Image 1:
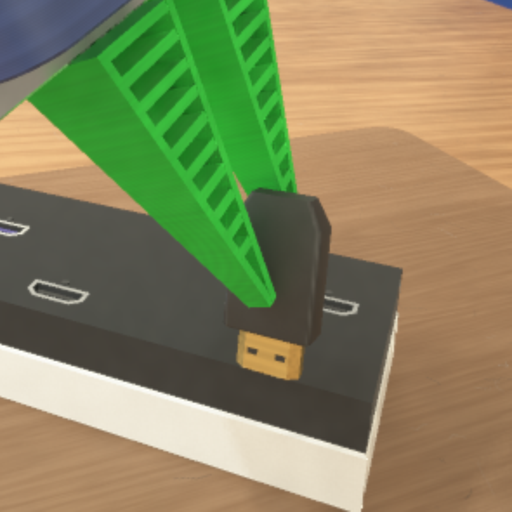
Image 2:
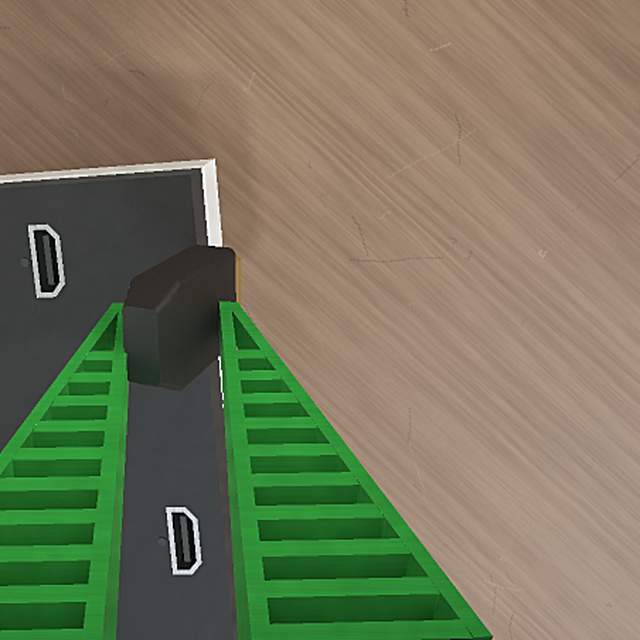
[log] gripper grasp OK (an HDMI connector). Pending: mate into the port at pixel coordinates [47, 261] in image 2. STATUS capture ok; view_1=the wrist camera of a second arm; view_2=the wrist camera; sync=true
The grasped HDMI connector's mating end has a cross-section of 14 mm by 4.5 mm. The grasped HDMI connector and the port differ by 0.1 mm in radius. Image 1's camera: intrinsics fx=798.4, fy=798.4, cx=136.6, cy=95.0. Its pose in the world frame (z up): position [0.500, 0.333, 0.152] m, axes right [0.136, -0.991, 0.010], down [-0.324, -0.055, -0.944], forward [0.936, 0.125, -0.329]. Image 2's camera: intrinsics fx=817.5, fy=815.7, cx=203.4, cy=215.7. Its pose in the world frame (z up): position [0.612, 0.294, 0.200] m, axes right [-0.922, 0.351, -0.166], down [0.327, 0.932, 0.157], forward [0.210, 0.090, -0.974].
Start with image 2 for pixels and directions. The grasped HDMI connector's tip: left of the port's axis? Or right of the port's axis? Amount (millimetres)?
Right, 42.0 mm

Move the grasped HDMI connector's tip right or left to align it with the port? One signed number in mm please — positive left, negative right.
+42.0

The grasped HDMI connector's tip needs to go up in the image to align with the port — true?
Yes

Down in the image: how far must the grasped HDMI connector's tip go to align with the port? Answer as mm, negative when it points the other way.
-1.2

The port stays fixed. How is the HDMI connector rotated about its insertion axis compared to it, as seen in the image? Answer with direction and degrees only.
clockwise 5 degrees

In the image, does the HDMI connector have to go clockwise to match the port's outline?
No.

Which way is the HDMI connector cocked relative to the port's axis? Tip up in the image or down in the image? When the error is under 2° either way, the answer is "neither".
Up

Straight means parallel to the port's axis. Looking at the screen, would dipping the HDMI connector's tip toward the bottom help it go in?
Yes

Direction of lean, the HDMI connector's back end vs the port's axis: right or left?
Left

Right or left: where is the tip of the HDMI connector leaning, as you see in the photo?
right
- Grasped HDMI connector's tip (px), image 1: (267, 370)
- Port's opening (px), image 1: (324, 303)
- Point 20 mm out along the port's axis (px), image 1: (331, 236)
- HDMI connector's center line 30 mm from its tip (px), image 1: (280, 235)
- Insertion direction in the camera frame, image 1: [-0.01, 0.94, 0.33]
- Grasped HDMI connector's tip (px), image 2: (231, 281)
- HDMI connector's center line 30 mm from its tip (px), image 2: (165, 328)
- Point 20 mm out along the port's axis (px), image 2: (11, 282)
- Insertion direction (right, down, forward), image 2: [0.17, -0.16, 0.97]
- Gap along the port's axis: 7.2 mm
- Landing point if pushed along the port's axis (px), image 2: (236, 273)
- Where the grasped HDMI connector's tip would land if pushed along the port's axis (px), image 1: (265, 397)
